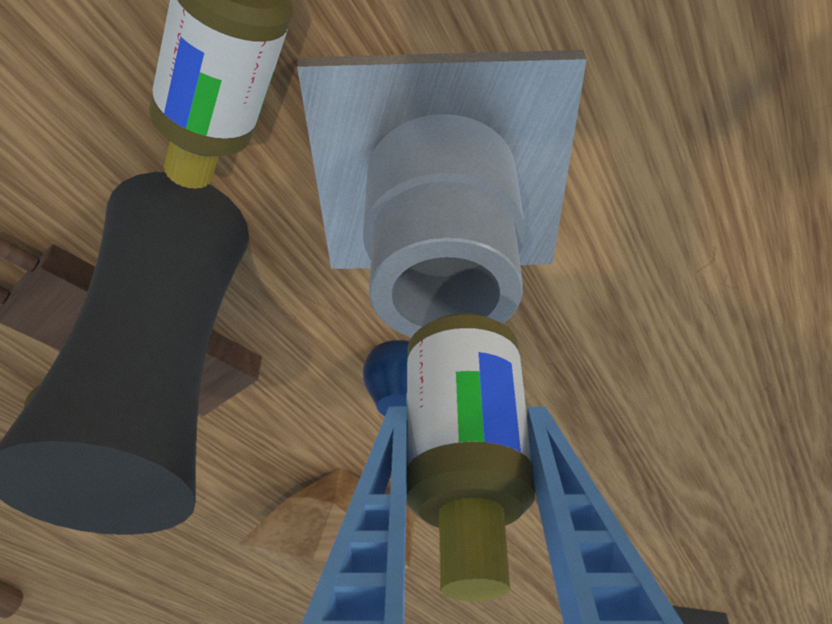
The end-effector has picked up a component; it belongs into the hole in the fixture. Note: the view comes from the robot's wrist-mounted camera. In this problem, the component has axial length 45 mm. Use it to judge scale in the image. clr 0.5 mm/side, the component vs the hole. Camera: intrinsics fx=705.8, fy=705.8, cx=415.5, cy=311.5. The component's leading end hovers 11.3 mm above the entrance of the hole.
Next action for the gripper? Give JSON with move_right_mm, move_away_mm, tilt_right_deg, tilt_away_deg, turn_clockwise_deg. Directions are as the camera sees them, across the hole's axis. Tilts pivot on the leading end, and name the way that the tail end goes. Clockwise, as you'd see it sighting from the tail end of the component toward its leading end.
{"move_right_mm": -2.8, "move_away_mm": -0.2, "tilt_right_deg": 0, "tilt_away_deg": -2, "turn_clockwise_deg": 0}

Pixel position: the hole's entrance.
(445, 295)

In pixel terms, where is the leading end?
(462, 340)

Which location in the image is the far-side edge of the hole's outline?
(447, 330)

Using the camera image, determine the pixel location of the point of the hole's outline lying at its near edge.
(443, 257)

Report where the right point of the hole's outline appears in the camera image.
(500, 293)

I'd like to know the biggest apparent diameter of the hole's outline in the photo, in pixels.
108

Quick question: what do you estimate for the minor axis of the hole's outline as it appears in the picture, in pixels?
72

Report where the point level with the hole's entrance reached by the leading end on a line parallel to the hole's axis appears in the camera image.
(459, 295)
